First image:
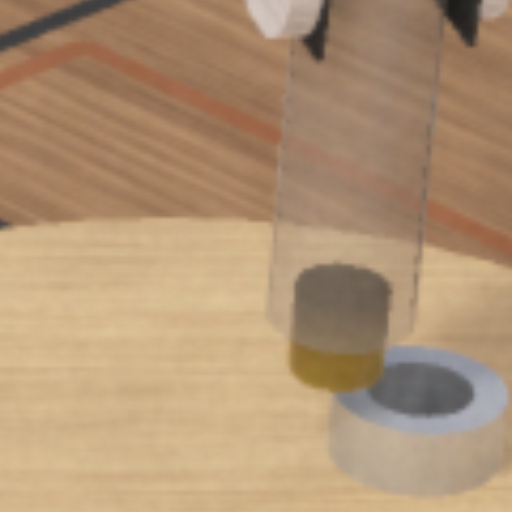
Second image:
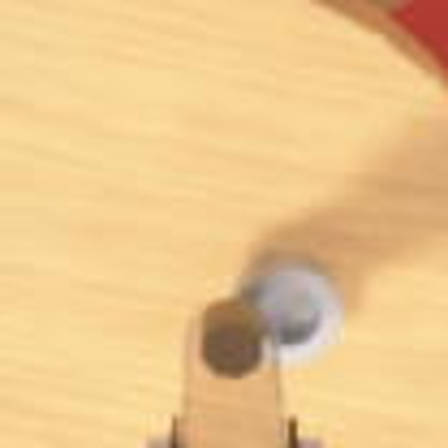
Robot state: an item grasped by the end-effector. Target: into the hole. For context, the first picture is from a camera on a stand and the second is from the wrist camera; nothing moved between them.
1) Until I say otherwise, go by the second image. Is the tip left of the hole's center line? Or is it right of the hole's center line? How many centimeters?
left, 0.79 cm

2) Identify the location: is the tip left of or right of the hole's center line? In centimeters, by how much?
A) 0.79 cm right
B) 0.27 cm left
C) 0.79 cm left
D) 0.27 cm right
C

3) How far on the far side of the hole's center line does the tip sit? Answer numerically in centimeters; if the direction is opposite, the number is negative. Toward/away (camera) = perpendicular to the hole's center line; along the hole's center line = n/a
-0.11

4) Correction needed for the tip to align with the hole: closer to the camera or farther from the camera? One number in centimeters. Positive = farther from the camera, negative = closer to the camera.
0.11
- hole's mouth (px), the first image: x=420, y=389
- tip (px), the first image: x=335, y=369
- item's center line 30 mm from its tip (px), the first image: x=364, y=60
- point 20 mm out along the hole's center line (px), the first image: x=440, y=186
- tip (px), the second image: x=231, y=322
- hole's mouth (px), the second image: x=287, y=317
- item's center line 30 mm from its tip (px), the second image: x=233, y=440
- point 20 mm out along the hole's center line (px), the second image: x=294, y=391
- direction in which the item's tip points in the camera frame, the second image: [0.00, -0.53, 0.85]
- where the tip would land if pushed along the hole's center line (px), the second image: x=231, y=313
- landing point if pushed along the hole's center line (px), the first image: x=332, y=395

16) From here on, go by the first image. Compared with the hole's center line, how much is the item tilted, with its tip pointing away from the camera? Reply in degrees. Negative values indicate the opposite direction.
0.0
